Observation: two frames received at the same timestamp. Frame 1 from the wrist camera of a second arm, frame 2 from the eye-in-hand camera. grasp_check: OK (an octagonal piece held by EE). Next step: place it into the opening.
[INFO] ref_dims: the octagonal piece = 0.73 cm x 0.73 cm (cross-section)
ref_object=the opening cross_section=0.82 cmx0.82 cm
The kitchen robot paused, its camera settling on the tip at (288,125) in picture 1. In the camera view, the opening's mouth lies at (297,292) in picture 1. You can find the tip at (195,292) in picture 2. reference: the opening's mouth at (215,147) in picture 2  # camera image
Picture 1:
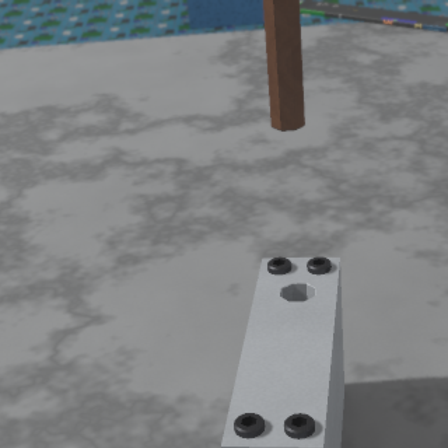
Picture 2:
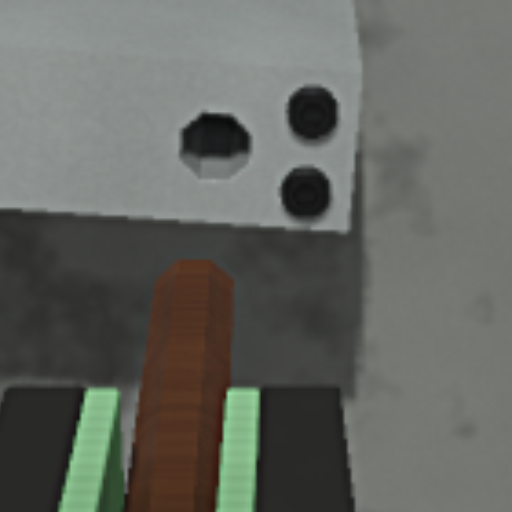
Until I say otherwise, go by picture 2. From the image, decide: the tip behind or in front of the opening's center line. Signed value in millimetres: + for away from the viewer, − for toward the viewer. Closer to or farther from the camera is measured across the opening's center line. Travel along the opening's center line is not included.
0
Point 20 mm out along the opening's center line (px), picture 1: (293,218)
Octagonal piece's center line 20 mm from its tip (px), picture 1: (283,32)
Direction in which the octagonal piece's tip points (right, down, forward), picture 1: [0.05, 0.84, 0.55]
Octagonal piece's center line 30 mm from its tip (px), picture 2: (181,448)
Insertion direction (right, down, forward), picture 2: [-0.04, -0.32, 0.95]
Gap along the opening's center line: 42 mm
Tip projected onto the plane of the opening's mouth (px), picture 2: (215,149)
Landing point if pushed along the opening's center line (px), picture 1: (298,292)
